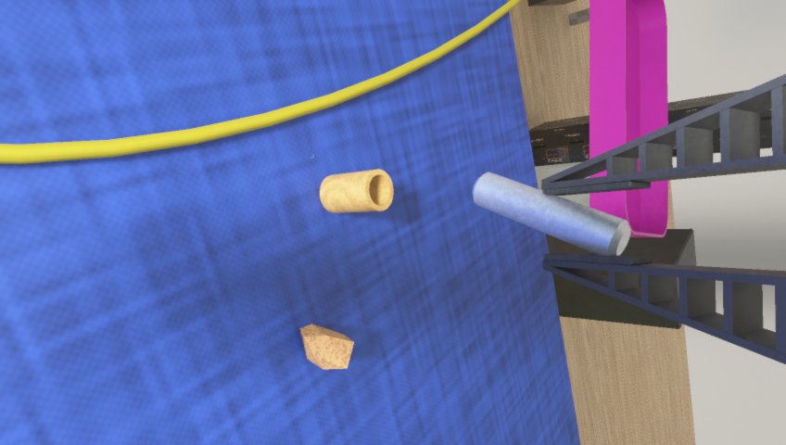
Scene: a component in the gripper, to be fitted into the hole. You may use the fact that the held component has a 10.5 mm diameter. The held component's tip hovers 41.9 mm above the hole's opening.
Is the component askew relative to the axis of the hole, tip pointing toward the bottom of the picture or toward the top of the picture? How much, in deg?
22° up
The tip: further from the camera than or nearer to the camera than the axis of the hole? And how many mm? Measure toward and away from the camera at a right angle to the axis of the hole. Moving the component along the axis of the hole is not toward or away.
1.8 mm nearer
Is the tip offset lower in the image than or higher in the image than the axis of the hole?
lower
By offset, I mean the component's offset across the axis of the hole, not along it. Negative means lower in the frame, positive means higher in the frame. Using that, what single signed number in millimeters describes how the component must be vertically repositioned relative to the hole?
+1.7 mm
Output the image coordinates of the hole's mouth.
[379, 190]
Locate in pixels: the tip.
[479, 187]
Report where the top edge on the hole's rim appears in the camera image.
[378, 174]
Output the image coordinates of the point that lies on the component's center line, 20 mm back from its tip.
[539, 209]
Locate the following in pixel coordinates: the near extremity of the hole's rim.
[369, 191]
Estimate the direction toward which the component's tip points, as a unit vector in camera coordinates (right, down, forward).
[-0.71, -0.36, 0.61]
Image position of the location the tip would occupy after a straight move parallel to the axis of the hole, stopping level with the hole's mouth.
[376, 195]
